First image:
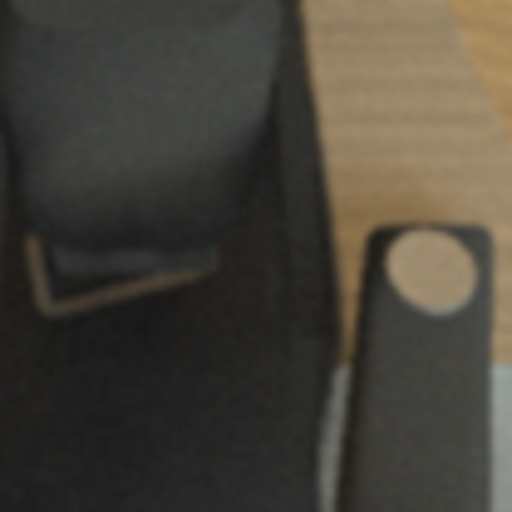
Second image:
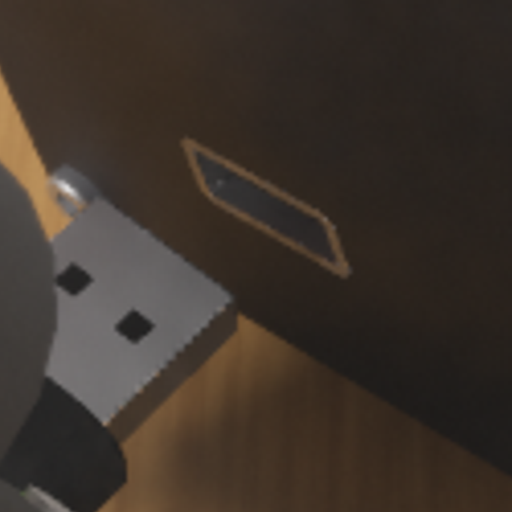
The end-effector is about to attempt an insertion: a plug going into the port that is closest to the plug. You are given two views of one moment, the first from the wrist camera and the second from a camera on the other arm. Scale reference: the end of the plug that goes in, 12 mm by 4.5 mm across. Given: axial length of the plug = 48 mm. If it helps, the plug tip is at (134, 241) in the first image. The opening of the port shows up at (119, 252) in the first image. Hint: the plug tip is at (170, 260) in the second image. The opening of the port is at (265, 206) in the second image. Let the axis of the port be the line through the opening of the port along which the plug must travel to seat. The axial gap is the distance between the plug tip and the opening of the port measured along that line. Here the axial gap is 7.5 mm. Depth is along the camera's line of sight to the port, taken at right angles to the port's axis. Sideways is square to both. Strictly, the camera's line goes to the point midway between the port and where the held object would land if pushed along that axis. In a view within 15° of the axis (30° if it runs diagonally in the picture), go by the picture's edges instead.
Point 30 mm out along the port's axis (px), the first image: (114, 115)
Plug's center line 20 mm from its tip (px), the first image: (133, 150)
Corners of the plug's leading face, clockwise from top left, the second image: (99, 191), (237, 295), (241, 329), (106, 226)
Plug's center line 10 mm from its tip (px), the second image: (58, 366)
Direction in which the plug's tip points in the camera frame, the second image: [0.58, -0.62, 0.53]
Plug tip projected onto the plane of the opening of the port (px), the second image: (249, 185)
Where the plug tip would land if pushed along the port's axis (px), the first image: (135, 270)

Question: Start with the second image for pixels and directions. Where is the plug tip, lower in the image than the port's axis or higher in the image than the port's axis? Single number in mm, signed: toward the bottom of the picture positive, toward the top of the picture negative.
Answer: -1.7

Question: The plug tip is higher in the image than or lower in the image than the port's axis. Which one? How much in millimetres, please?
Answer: 1.7 mm higher

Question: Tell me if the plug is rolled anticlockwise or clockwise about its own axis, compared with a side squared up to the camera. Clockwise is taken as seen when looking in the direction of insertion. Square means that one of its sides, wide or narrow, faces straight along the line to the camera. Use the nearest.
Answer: Anticlockwise

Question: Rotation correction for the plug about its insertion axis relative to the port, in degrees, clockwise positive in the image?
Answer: -15

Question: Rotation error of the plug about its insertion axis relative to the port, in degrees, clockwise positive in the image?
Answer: +15
